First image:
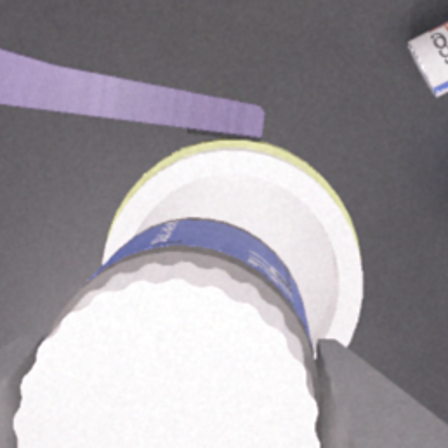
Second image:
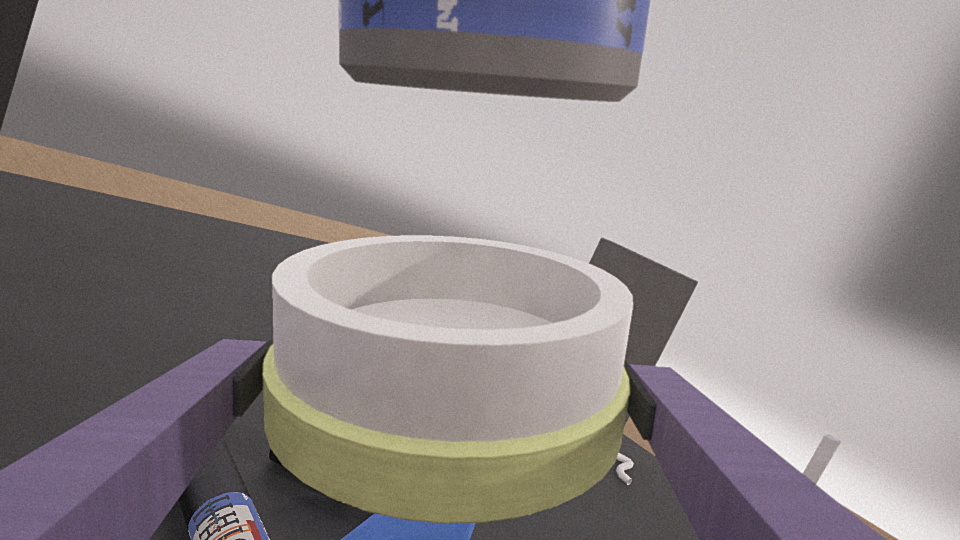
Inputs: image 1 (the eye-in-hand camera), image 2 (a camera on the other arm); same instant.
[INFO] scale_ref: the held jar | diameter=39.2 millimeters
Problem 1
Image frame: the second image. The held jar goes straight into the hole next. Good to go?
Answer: No. Shift the held jar 2.6 mm left and 5.6 mm farther from the camera. Then slide it straight in.
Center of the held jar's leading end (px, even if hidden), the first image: (196, 327)
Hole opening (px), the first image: (231, 282)
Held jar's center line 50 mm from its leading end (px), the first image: (166, 431)
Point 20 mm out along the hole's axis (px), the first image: (230, 306)
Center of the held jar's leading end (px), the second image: (487, 91)
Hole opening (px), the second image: (455, 275)
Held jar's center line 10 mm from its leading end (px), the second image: (493, 11)
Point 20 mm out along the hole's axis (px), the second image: (464, 146)
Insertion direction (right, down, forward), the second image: [-0.08, 0.96, 0.28]
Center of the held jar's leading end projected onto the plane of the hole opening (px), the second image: (472, 287)
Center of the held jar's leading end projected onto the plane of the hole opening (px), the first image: (202, 291)
